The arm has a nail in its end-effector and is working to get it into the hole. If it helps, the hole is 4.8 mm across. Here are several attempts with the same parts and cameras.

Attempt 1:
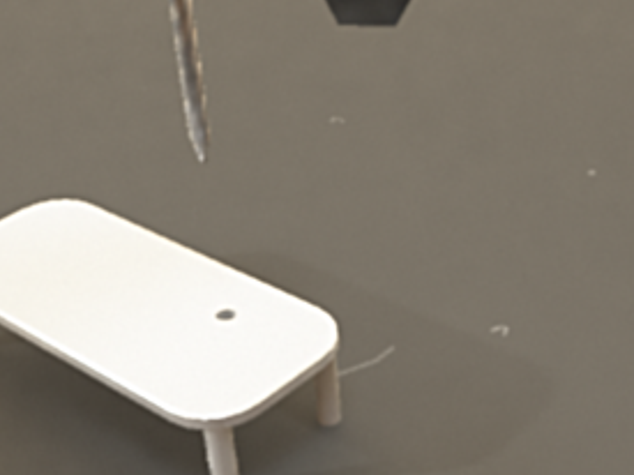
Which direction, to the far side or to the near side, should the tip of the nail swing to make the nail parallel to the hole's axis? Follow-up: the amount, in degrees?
0°
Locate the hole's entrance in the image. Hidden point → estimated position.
(226, 314)

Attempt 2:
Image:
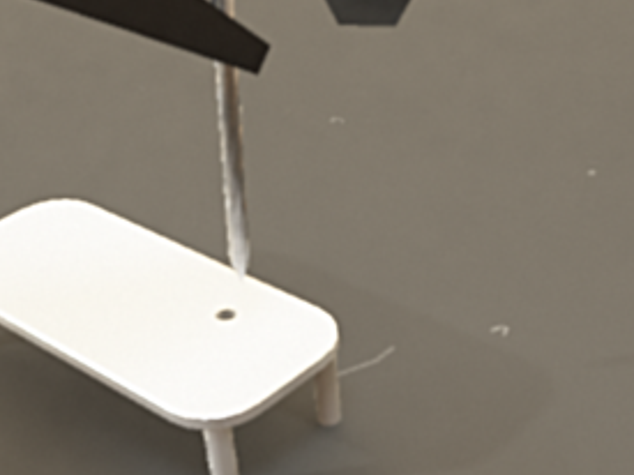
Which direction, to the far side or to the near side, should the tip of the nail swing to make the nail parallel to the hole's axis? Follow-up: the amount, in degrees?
Near side, 1°
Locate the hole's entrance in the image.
(226, 314)

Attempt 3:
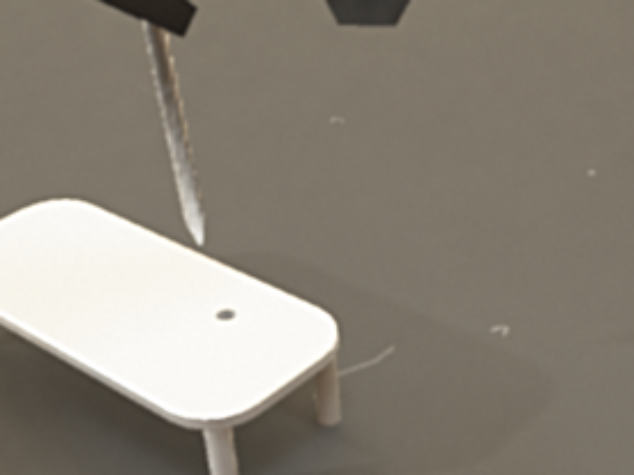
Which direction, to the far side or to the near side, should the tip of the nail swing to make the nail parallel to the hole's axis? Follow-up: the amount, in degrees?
Near side, 4°
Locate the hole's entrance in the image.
(226, 314)
